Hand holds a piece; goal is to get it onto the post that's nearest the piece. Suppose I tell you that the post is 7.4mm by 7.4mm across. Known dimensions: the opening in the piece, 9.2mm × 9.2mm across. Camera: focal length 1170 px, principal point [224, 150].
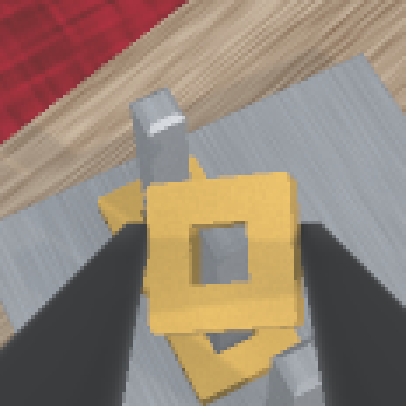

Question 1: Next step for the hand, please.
Tilt the piece's top 17° right and 16° farther from the camera, pivoting on its leading end. Turn it 28° counterclockwise, as seen from its top. Move the piece 8 mm farther from the camera. Then push it straight on.
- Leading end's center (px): [229, 256]
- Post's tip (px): [227, 228]
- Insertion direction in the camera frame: [0.00, 0.46, 0.89]
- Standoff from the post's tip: 7 mm
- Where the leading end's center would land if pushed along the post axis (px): [229, 273]
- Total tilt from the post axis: 23°
